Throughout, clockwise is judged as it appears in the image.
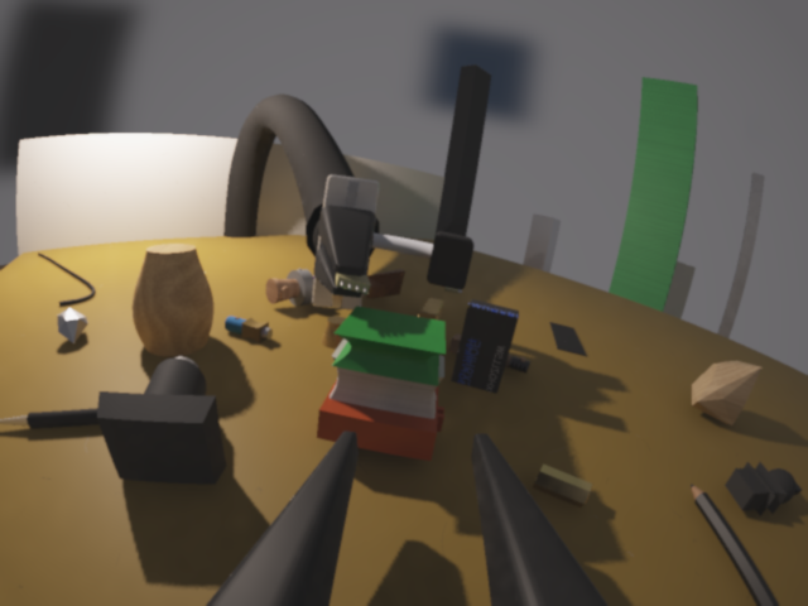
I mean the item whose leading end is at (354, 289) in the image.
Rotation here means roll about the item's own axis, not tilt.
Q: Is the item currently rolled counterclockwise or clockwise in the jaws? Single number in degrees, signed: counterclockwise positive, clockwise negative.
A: -8
